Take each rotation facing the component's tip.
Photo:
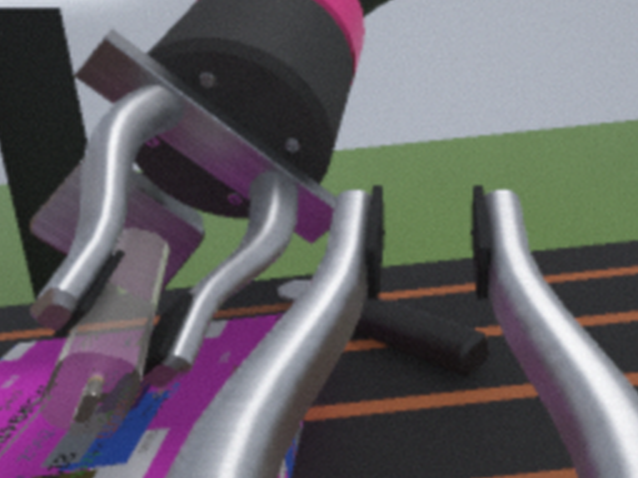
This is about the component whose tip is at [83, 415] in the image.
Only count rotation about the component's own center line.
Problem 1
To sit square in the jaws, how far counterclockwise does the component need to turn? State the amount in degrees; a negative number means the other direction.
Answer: -16
